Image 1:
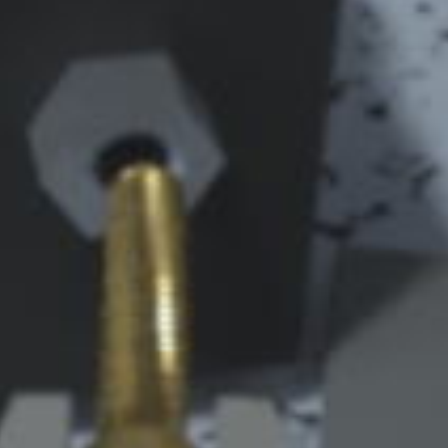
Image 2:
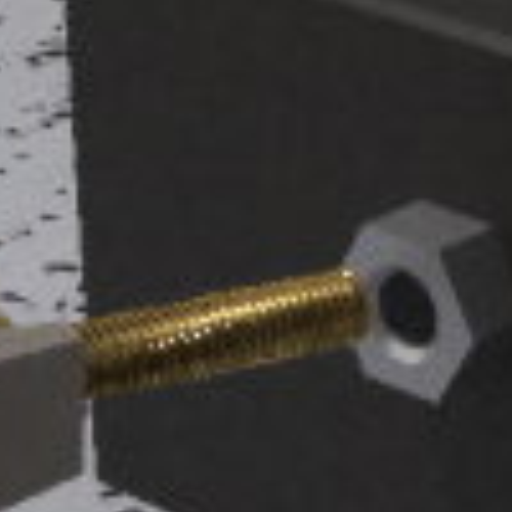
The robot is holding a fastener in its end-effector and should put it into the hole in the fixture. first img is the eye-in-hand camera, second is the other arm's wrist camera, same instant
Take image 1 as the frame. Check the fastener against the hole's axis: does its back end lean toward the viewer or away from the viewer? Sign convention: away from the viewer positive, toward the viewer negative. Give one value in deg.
-7
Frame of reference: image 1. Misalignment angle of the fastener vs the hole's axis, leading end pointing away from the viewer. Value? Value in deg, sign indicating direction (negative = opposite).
7
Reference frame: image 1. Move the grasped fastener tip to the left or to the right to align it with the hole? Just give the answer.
left
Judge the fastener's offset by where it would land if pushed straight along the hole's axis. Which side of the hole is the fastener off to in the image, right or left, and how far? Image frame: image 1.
Right, 0.8 mm
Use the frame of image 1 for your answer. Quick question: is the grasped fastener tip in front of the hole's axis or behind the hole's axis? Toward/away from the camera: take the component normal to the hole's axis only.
in front
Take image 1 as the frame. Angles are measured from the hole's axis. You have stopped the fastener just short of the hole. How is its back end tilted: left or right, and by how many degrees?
Left, 11°
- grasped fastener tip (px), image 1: (148, 193)
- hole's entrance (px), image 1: (134, 171)
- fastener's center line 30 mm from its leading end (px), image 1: (143, 397)
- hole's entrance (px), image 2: (400, 314)
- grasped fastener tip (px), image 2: (351, 305)
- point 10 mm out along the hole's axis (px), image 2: (336, 343)
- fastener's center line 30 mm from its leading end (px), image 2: (97, 358)
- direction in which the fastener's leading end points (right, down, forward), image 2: [0.75, -0.25, 0.61]
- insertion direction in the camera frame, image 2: [0.60, -0.39, 0.70]
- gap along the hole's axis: 7.6 mm
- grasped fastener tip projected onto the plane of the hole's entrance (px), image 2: (400, 283)
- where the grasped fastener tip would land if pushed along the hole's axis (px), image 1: (134, 146)
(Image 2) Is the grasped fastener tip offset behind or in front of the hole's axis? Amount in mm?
in front, 2.0 mm
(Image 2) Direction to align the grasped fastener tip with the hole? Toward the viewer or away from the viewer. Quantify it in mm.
away, 2.0 mm
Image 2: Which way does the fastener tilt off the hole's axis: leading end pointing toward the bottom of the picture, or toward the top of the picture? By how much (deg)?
down, 10°
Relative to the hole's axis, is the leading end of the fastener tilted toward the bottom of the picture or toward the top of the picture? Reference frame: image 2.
down
